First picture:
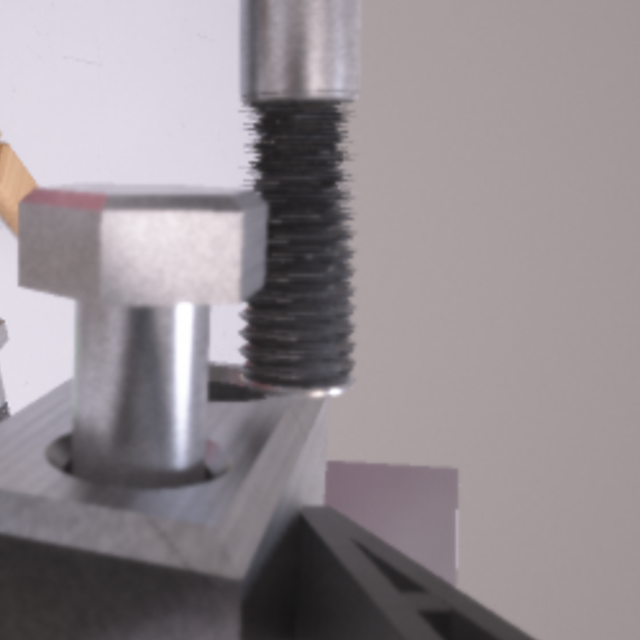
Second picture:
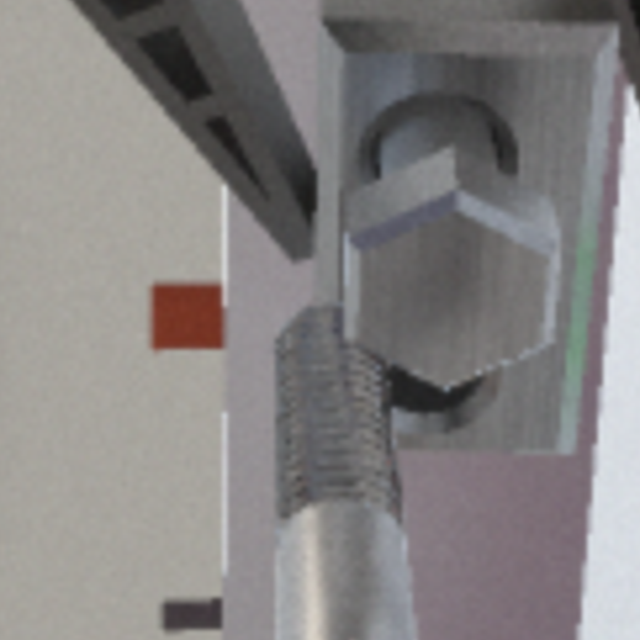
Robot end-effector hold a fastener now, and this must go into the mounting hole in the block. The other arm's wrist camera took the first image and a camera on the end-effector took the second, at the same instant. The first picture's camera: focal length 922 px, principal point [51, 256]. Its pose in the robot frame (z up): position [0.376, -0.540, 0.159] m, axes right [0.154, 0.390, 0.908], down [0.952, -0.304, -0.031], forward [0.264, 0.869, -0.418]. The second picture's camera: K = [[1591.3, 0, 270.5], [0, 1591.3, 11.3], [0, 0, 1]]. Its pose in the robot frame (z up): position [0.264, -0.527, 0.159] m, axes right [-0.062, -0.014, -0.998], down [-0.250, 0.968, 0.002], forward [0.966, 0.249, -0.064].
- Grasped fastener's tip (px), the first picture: [296, 384]
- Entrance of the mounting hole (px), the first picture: [208, 382]
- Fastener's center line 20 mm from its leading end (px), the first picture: [297, 191]
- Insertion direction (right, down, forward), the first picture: [-0.01, 0.99, 0.13]
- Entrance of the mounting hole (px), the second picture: [425, 375]
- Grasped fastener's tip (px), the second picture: [329, 343]
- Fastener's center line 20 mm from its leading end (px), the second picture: [337, 475]
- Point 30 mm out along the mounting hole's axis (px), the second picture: [441, 585]
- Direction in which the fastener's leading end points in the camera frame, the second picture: [0.00, -0.43, 0.90]
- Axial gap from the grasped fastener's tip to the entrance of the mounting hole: 2.4 mm
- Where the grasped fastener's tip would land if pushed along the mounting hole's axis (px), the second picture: [330, 329]
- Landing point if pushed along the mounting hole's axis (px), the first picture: [294, 406]
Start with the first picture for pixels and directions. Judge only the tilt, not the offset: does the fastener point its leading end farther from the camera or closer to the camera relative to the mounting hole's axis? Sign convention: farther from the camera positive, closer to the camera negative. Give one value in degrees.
0
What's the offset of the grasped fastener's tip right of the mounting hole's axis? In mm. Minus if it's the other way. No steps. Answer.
9.3
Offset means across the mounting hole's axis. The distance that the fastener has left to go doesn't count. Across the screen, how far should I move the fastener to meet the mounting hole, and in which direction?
9.3 mm to the left
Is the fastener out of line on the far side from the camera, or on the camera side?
On the camera side, 7.5 mm.
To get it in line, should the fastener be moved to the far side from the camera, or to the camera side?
To the far side from the camera, 7.5 mm.
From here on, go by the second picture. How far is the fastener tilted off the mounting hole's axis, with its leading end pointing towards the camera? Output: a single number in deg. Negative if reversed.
0
